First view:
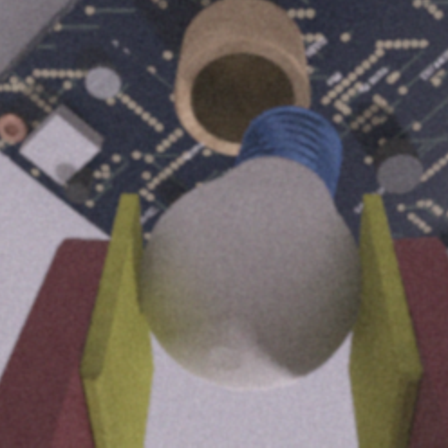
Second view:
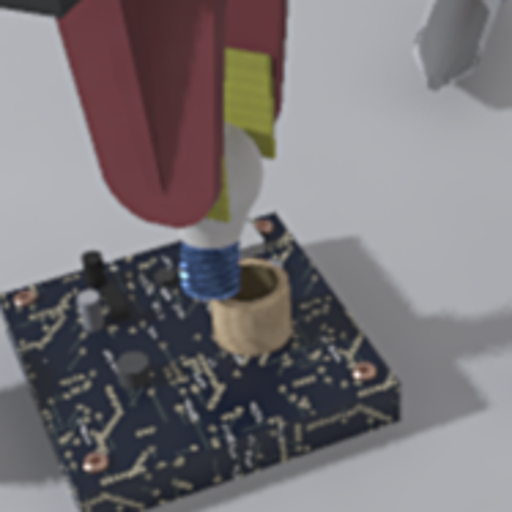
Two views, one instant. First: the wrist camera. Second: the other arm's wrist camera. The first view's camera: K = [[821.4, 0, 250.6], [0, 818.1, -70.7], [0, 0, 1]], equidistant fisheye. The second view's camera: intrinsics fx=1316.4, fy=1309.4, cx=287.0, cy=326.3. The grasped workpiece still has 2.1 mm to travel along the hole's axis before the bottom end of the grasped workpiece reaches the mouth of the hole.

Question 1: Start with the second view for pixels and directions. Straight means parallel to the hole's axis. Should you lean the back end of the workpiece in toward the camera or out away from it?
toward
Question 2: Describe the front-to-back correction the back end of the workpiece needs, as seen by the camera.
Leaning toward the camera
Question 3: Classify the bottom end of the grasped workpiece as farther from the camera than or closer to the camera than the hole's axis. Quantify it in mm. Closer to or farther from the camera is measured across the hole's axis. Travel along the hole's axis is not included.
closer, 2.9 mm
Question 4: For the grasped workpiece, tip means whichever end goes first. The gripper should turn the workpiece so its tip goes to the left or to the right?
So the tip goes to the right.
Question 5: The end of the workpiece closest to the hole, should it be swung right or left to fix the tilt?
It should be swung right.
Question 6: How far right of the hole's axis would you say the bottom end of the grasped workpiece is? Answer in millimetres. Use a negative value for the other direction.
-7.6
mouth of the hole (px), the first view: [242, 99]
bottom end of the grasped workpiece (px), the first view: [294, 146]
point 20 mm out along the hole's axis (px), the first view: [240, 196]
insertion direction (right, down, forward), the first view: [0.00, -0.29, 0.96]
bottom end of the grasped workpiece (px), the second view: [211, 287]
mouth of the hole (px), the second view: [248, 282]
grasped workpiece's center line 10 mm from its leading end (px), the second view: [210, 243]
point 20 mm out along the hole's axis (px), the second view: [240, 203]
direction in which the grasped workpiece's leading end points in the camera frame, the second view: [-0.02, 0.86, 0.51]
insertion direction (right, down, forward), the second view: [0.06, 0.75, 0.66]
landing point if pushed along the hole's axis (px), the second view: [212, 295]
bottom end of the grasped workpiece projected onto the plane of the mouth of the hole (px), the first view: [293, 137]
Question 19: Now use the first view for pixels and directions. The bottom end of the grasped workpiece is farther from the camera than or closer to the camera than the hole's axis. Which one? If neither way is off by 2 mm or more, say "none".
farther
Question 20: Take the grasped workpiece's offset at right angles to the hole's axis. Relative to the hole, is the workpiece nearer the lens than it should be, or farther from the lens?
Farther
